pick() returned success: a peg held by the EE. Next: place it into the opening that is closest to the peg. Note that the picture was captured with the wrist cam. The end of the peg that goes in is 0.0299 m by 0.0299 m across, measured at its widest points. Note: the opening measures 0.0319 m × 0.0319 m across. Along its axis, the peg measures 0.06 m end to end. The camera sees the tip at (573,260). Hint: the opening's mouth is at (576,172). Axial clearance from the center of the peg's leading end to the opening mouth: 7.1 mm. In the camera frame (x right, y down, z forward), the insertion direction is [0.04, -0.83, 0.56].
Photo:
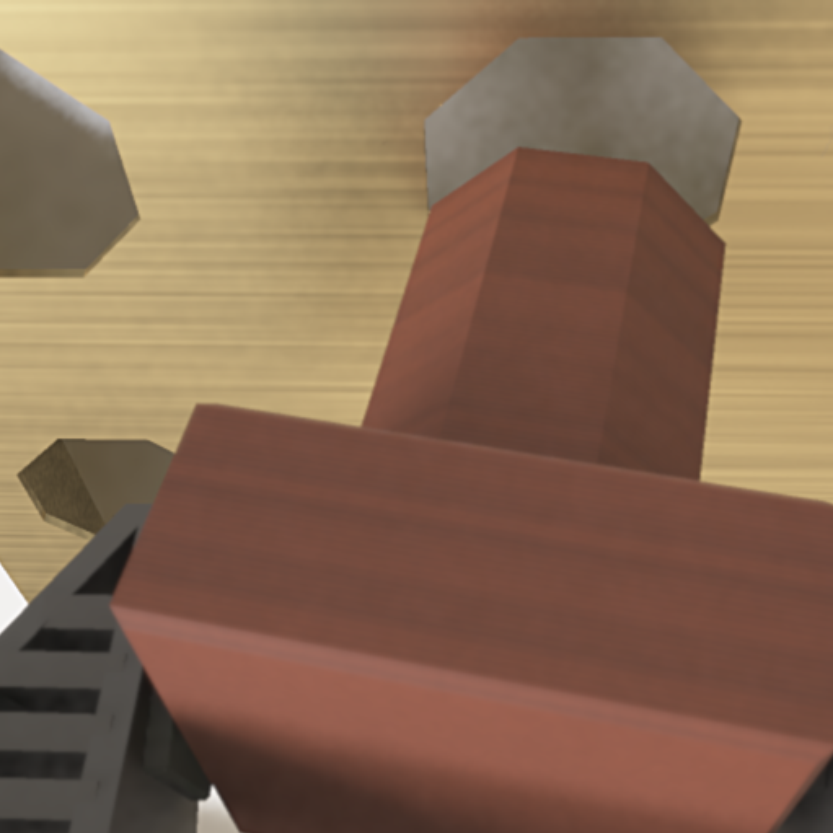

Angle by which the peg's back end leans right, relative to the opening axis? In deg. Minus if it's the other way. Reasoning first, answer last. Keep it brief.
Tip at (573,260)
50 mm back along its center line: (482,689)
If it were straight, that would be at (592,700)
The difference has a component of 109.9 px left
At about 12.3 px/mm, that's 109.9 / 12.3 = 8.9 mm
Its back end leans asin(8.9 / 50) = 10° that way, so its tip points right
Answer: -10
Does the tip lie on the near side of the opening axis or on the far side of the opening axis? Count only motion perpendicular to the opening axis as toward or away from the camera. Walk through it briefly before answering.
Tip at (573,260), opening at (576,172)
Gap along the axis ≈ 7.1 mm
Pushed straight in, it lands at (571,214)
Its miss has a component of 41.2 px to the far side
Scale that way ≈ 7.22 px/mm
Offset = 41.2 / 7.22 = 5.7 mm
Answer: far side
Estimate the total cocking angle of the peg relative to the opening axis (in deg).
10°
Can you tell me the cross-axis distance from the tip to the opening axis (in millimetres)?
5.8 mm
